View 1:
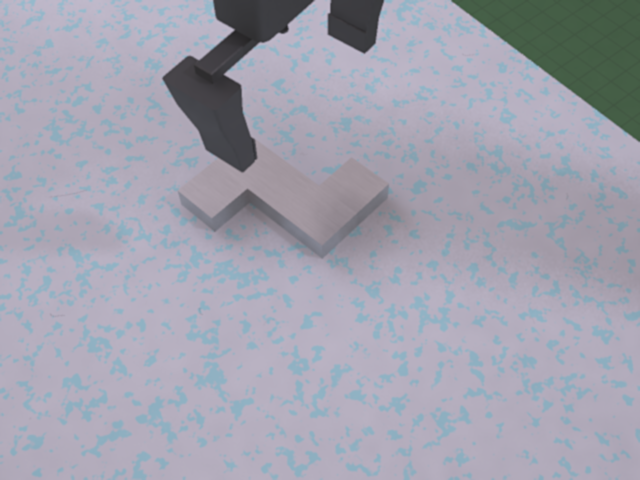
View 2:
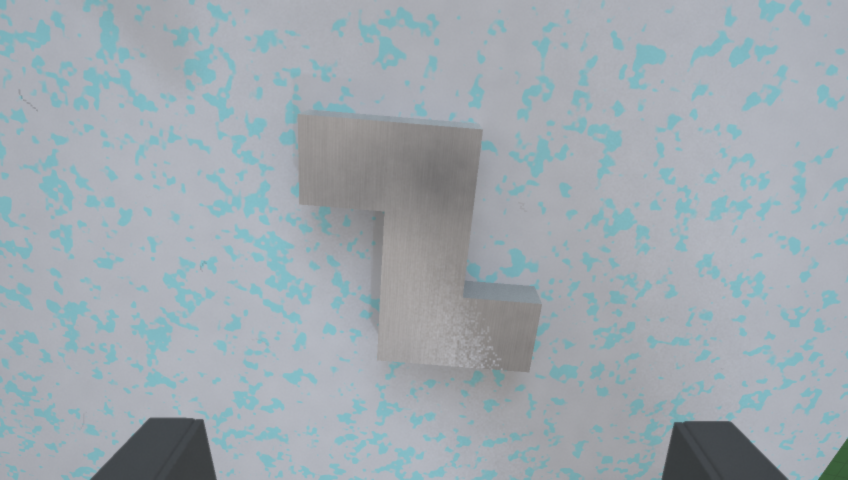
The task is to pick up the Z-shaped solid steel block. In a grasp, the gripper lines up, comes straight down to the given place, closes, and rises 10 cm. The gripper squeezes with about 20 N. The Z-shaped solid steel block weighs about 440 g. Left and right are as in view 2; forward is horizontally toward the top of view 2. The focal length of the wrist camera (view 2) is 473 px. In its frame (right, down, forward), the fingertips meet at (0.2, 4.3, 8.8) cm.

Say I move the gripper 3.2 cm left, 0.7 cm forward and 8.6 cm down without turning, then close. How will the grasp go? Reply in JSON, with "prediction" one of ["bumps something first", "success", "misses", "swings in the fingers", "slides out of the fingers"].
{"prediction": "bumps something first"}

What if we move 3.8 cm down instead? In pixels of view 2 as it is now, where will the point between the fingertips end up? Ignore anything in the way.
(435, 350)

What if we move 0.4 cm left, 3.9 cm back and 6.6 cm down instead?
(423, 401)

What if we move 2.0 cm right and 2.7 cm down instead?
(518, 380)
